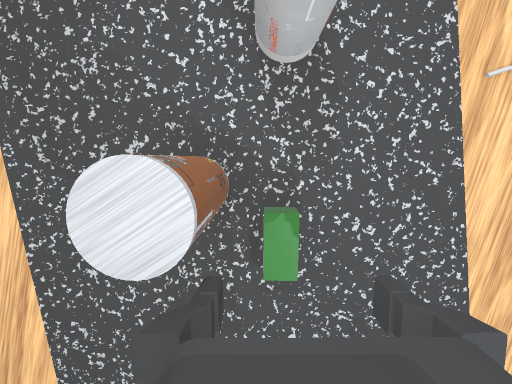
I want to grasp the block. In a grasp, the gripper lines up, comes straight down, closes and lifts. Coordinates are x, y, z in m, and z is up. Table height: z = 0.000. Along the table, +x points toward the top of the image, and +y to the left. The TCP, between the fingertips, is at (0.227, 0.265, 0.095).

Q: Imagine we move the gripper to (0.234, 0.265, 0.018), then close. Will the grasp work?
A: Yes.

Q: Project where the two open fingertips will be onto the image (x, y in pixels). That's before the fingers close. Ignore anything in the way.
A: (234, 243) and (335, 242)

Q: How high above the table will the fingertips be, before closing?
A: 0.018 m
